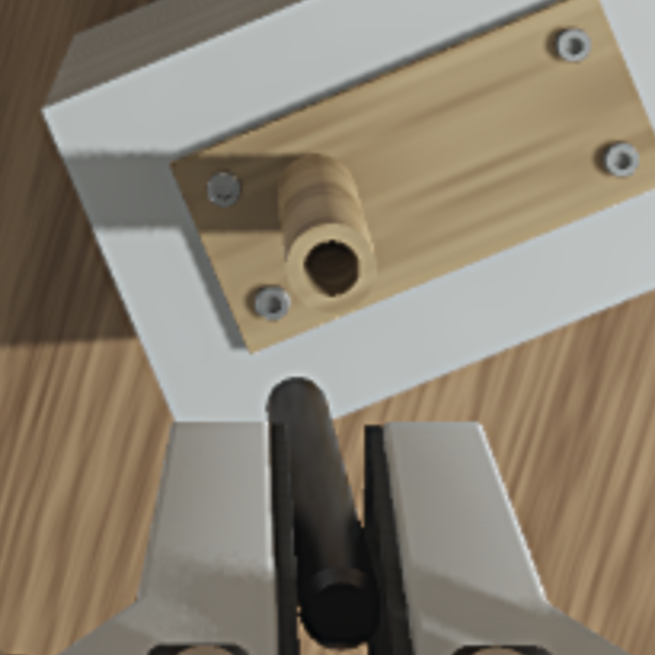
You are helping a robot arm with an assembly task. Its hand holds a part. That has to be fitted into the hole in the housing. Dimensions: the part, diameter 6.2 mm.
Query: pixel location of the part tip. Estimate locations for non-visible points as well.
[296, 405]
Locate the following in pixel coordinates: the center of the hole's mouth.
[331, 268]
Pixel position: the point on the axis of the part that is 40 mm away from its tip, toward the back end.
[330, 562]
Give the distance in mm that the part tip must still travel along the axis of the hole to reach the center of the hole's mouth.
27.2 mm
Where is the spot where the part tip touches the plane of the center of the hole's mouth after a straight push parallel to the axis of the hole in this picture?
[286, 316]
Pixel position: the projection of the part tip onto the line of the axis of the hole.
[348, 350]
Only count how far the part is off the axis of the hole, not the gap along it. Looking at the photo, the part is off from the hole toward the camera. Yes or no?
No
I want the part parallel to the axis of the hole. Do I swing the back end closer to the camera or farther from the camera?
farther
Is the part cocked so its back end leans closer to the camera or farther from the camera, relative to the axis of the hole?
closer
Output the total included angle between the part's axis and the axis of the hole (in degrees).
4 deg
